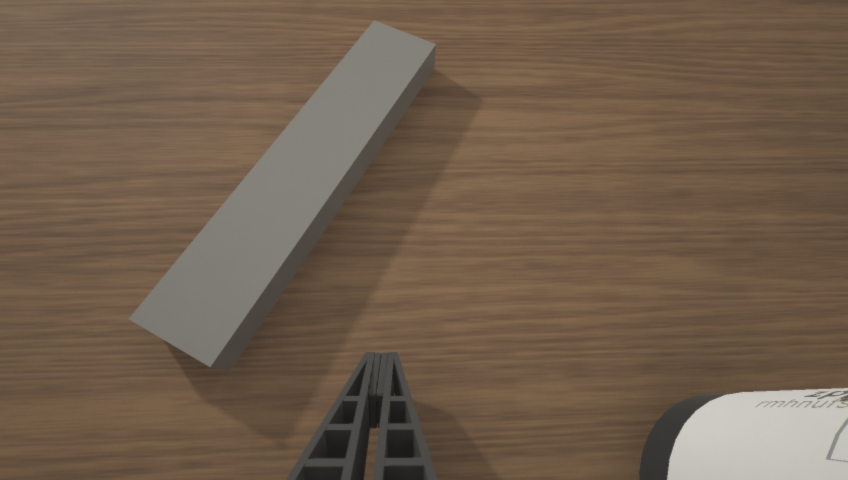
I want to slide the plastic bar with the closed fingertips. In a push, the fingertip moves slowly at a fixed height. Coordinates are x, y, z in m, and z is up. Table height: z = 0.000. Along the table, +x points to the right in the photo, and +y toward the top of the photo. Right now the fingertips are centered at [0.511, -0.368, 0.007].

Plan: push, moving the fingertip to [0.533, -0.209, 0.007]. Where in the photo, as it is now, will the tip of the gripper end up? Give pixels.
[440, 33]

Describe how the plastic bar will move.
It slides along with almost no turn.
